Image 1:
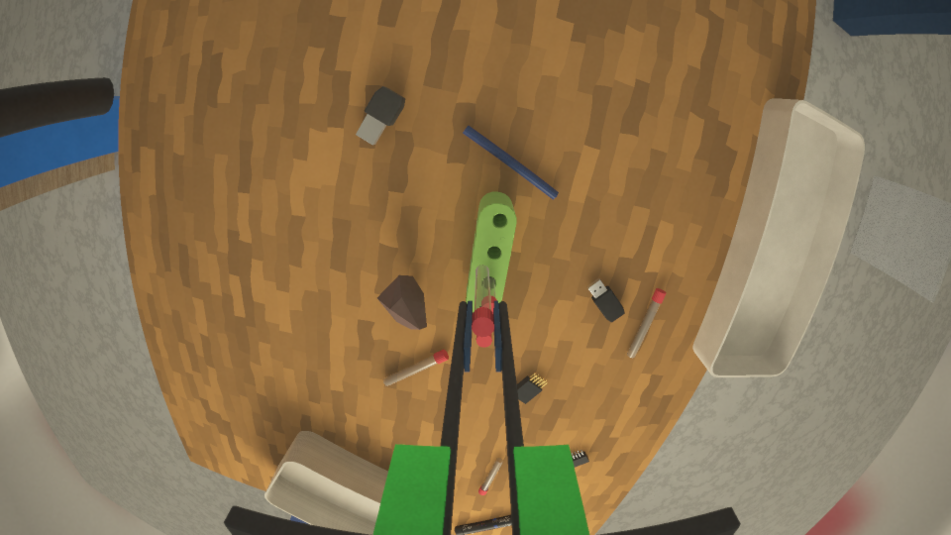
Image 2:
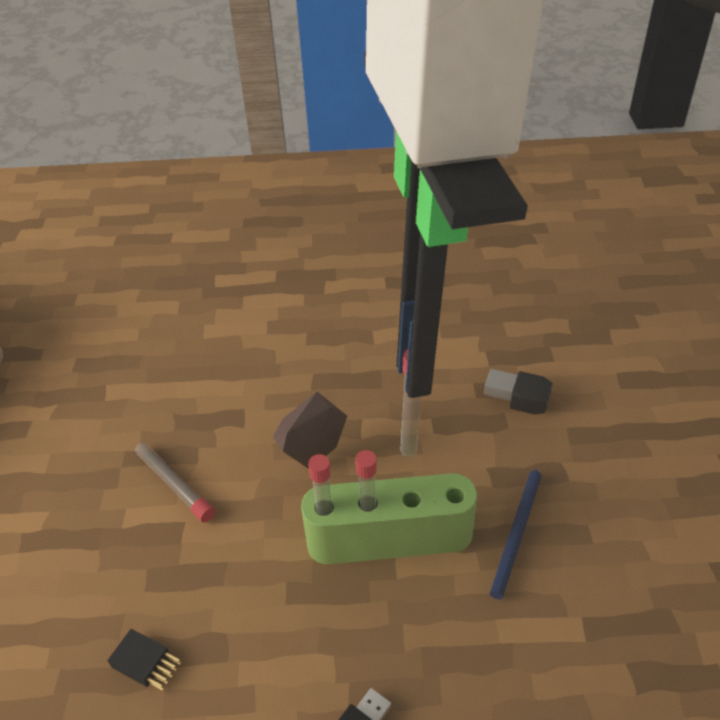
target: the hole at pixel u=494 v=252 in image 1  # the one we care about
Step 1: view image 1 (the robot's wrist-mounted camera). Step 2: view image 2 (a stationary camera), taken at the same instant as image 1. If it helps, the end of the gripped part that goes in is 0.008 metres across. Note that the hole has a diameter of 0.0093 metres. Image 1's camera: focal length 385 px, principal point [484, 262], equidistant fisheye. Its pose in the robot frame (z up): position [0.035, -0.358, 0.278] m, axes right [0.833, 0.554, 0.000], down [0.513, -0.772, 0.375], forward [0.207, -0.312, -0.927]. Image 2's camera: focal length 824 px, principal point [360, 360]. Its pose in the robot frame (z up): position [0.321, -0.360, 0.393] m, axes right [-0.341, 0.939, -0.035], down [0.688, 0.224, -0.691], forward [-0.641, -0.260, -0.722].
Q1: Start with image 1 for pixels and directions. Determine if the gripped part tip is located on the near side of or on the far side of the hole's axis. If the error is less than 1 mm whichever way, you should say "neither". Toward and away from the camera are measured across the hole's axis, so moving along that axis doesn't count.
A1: neither
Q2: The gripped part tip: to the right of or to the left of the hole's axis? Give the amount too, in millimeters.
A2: 7.9 mm left
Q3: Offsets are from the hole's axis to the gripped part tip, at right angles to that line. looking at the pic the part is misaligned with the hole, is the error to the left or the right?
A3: to the left
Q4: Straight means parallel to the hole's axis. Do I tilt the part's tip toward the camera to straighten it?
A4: Yes.
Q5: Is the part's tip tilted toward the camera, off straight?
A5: No.
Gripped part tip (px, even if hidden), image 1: [482, 270]
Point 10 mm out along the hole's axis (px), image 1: [494, 258]
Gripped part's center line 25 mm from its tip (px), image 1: [482, 287]
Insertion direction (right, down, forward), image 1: [0.00, -0.37, 0.93]
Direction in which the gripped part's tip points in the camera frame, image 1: [-0.01, -0.34, 0.94]
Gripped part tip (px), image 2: [408, 451]
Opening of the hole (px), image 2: [411, 499]
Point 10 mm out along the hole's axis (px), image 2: [412, 487]
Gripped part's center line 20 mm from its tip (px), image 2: [410, 425]
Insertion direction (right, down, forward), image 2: [0.04, 0.69, 0.72]
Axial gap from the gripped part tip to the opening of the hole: 30.3 mm
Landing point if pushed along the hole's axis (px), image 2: [408, 486]
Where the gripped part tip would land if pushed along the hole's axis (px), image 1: [482, 252]
